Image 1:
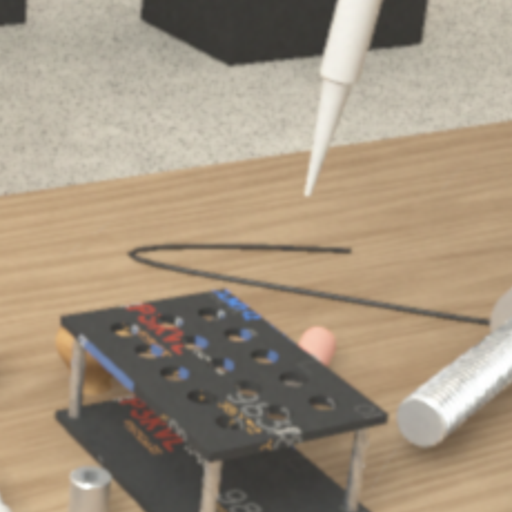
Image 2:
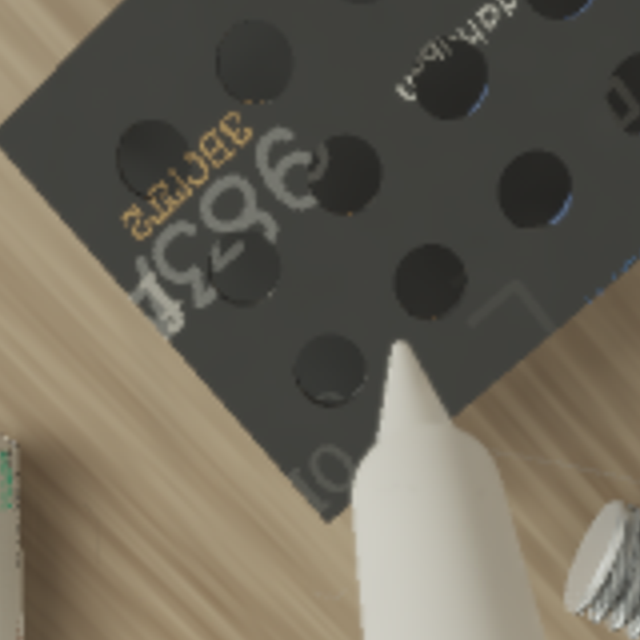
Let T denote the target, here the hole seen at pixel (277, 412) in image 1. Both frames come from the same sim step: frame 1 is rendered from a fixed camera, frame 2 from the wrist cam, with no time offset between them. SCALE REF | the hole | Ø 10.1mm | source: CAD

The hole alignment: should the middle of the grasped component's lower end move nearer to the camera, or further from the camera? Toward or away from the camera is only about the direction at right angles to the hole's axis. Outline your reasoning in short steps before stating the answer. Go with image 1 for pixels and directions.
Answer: Tip at [307, 195], hole at [277, 412]
Gap along the axis ≈ 68.8 mm
Pushed straight in, it lands at [283, 385]
Its miss has a component of 27.0 px further from the camera
Scale that way ≈ 1.4 px/mm
Offset = 27.0 / 1.4 = 19.3 mm
Answer: nearer
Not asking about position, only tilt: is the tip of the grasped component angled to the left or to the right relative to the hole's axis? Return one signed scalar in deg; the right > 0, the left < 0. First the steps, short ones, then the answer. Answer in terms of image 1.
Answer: Tip at [307, 195]
50 mm back along its center line: [348, 44]
If it were straight, that would be at [327, 41]
The difference has a component of 20.9 px to the right
At about 3.3 px/mm, that's 20.9 / 3.3 = 6.3 mm
Its rear end leans asin(6.3 / 50) = 7° that way, so its tip points to the left
Answer: -7
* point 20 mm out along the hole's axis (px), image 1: [284, 357]
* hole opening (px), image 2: [244, 268]
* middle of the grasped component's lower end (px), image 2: [400, 351]
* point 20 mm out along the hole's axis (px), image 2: [236, 289]
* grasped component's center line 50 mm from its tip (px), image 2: [435, 545]
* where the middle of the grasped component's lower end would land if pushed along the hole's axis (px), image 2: [384, 263]
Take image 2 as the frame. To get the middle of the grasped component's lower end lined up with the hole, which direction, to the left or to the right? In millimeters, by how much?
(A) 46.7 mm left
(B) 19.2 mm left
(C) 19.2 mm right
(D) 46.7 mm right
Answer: B
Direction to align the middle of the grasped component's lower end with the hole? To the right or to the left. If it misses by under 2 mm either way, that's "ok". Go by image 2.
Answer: left
